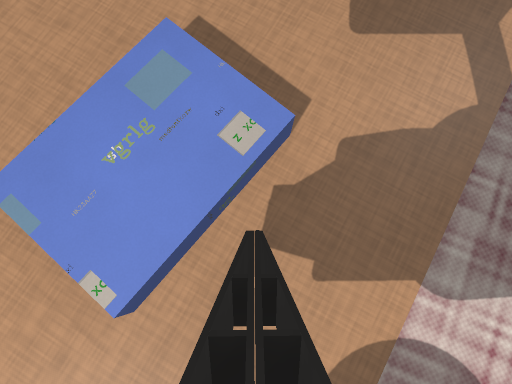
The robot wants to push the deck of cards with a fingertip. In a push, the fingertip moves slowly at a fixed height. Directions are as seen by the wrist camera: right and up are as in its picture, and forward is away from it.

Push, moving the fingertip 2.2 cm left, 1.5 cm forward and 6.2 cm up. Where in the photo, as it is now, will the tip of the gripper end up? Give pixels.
(201, 91)

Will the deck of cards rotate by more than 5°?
Yes.

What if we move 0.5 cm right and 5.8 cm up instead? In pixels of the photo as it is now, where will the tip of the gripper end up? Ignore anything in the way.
(267, 88)
